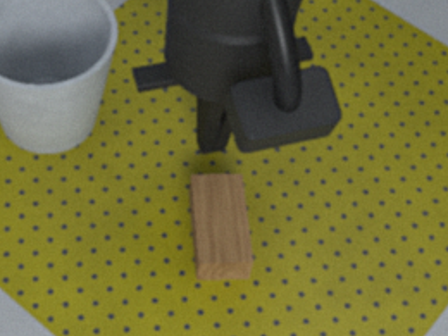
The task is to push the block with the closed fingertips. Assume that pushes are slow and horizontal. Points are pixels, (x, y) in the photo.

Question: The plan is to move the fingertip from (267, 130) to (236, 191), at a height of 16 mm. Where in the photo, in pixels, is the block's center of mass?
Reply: (219, 226)

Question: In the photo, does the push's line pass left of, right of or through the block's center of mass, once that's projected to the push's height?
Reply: Through it

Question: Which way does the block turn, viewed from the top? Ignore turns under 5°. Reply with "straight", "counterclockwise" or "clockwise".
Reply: straight
